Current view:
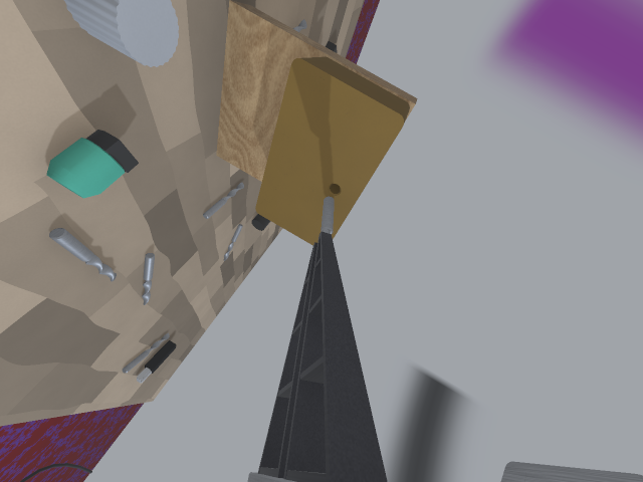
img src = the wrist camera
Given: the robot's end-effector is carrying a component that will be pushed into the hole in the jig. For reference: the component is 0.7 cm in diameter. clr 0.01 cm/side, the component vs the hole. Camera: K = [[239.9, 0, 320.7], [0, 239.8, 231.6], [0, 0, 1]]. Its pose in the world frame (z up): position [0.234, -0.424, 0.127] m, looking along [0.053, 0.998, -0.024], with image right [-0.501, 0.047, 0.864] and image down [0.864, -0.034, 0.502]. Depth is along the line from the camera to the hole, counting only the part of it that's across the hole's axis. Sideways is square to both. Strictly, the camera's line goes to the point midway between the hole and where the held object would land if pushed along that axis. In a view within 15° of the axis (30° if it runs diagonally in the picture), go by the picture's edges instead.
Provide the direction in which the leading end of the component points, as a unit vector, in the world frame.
[-0.61, 0.73, -0.32]
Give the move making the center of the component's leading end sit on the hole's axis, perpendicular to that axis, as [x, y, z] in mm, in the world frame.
[-6.3, -5.0, -0.1]
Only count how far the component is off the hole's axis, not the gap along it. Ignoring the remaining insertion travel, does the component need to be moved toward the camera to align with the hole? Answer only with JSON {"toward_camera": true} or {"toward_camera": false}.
{"toward_camera": true}
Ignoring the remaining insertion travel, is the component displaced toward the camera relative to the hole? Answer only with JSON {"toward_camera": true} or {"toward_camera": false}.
{"toward_camera": false}
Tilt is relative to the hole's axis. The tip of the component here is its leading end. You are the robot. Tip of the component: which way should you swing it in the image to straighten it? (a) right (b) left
a
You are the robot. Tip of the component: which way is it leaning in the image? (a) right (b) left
b
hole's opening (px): [334, 189]
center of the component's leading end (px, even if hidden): [329, 200]
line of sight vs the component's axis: 37°
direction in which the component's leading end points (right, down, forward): [0.06, -0.71, 0.71]
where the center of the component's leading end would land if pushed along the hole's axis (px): [330, 198]
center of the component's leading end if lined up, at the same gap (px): [333, 190]
